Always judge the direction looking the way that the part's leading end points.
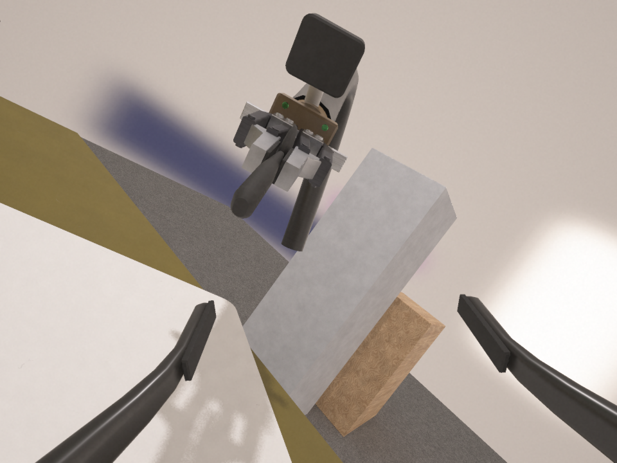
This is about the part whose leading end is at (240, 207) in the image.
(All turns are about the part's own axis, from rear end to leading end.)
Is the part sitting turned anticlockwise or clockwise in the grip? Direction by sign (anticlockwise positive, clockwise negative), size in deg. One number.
-5
